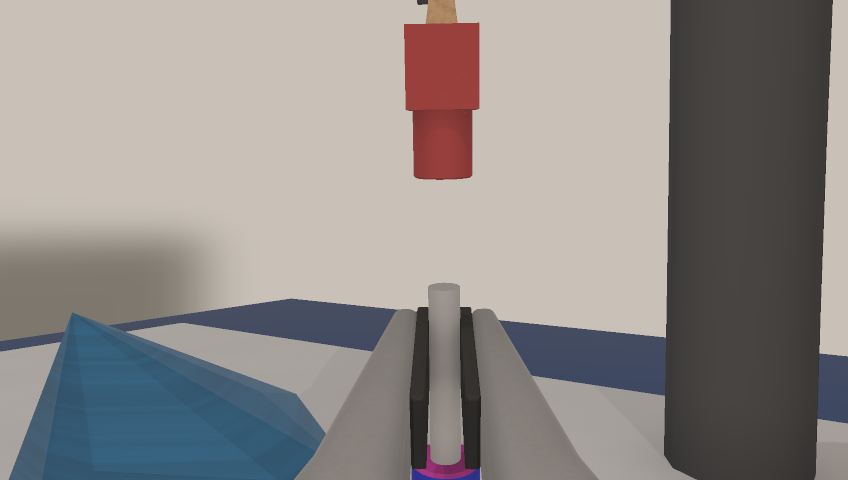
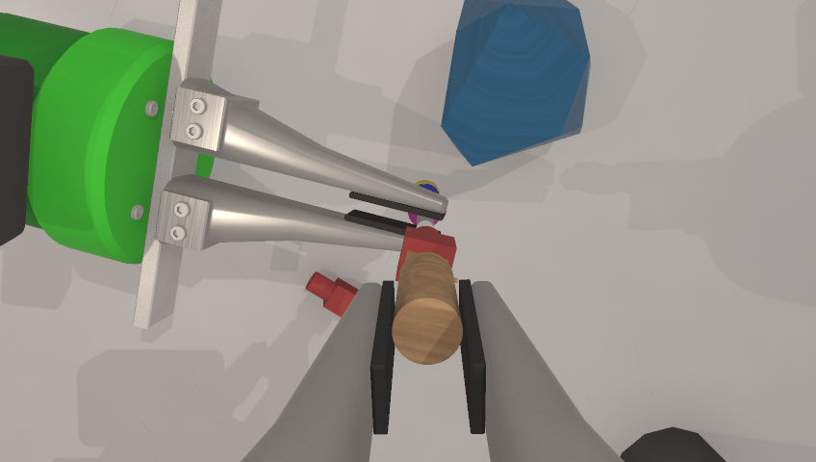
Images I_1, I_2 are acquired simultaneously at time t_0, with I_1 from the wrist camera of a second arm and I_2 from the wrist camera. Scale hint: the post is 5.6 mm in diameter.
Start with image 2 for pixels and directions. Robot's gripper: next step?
It's lined up and straight, so push it straight on.
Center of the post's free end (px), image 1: (444, 286)
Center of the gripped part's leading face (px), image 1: (443, 177)
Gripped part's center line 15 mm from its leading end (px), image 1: (442, 86)
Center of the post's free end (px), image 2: (425, 229)
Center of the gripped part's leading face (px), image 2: (425, 242)
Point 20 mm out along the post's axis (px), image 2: (425, 243)
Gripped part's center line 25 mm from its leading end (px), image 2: (425, 265)
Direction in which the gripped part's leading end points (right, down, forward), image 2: [0.03, -0.20, 0.98]
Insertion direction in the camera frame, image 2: [0.03, -0.20, 0.98]
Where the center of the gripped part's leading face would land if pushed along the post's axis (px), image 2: (425, 229)
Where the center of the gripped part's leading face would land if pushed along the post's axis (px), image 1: (444, 286)
